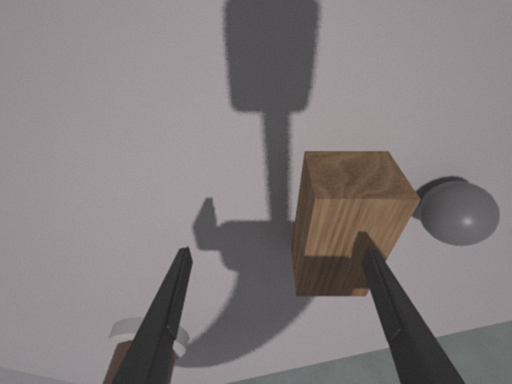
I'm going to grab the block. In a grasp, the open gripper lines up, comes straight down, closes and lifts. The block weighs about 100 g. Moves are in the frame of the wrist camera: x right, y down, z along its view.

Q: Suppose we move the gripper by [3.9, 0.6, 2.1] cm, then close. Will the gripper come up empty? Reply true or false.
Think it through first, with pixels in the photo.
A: Open fingertips: [270, 256] and [418, 257]
Their height above the table: 4.1 cm
Way in: clear.
Between the pads: nothing. They close 0.2 cm short of it.
Answer: true

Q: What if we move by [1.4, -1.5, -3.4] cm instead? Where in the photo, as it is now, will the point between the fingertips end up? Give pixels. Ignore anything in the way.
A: [326, 233]

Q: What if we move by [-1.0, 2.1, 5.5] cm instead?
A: [256, 266]

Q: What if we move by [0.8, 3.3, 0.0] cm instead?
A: [294, 326]
